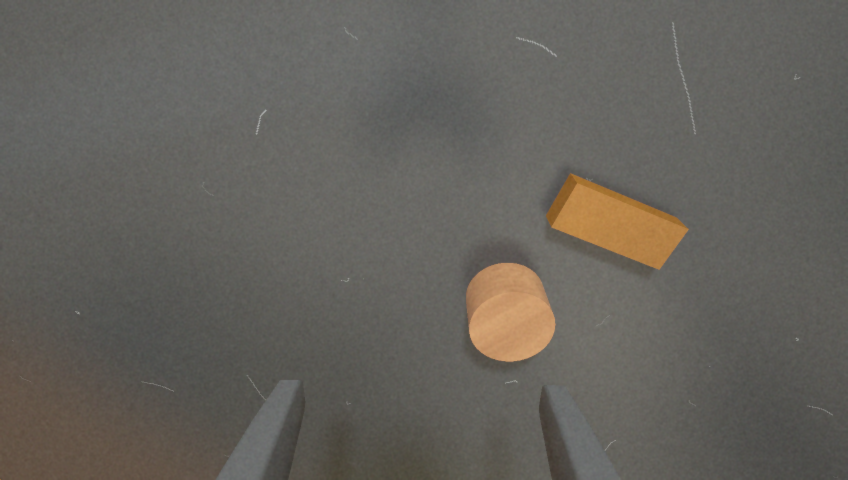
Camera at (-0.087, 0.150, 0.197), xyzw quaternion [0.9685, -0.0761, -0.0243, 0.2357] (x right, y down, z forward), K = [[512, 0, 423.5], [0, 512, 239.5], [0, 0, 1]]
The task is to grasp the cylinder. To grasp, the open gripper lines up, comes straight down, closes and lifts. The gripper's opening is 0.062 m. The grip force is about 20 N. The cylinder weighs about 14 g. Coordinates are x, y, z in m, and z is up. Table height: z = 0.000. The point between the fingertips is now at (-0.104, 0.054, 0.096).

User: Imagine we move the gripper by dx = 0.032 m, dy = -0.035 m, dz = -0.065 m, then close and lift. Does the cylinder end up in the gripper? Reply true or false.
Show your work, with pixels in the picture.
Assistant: Open fingertips: (440, 329) and (595, 332)
Their height above the table: 0.031 m
Way in: clear.
Between the pads: nothing. They close 0.007 m short of it.
Answer: false

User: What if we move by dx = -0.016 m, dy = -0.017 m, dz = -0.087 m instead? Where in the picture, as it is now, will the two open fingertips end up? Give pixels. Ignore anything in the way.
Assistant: (321, 278) and (465, 281)

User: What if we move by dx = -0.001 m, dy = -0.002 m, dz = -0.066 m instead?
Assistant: (340, 270) and (504, 273)
